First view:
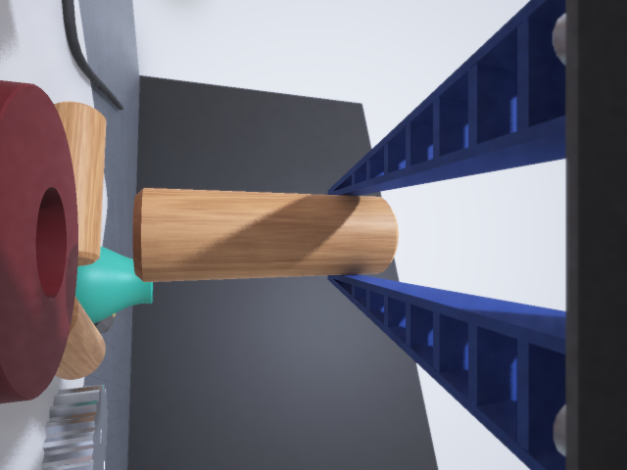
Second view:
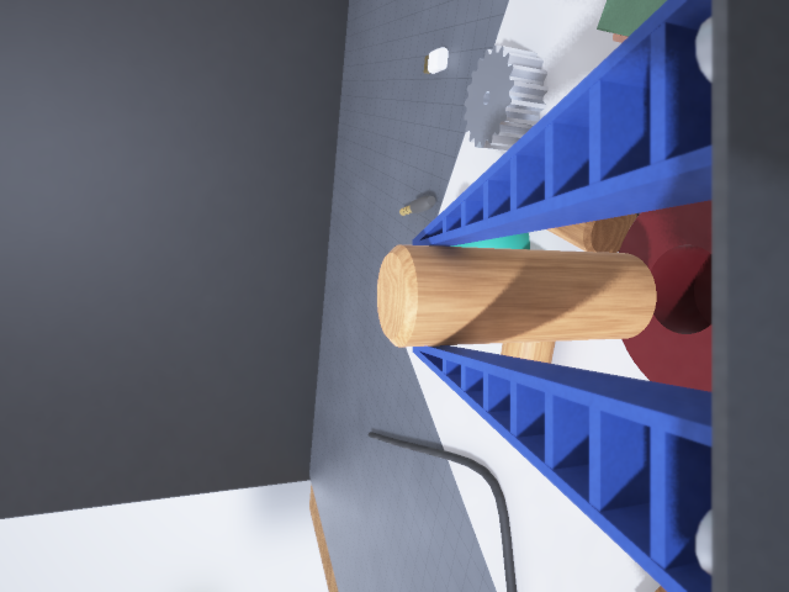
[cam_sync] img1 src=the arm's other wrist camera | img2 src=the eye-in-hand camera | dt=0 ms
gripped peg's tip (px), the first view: (136, 235)
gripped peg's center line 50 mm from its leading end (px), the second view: (475, 295)
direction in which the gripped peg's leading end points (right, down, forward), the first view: [-0.94, 0.00, -0.34]
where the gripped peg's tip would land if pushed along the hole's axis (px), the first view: (57, 235)
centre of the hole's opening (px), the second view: (683, 289)
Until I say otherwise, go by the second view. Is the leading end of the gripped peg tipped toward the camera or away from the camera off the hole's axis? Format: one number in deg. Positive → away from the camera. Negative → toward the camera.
0
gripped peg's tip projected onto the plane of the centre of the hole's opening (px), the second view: (671, 295)
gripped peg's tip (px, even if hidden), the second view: (626, 295)
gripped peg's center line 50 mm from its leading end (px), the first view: (313, 235)
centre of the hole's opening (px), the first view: (53, 242)
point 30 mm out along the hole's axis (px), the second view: (603, 289)
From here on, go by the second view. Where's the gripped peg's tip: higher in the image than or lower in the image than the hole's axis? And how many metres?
lower, 0.0019 m
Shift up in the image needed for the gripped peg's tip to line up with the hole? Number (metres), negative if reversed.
0.0019
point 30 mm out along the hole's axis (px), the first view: (185, 242)
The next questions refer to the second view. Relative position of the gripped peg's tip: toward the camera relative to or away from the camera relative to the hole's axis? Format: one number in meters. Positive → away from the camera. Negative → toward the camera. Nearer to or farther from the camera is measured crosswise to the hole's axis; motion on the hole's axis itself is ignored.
0.0041
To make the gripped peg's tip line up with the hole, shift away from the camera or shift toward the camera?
toward
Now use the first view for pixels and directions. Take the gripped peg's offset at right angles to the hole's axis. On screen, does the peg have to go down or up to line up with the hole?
Down
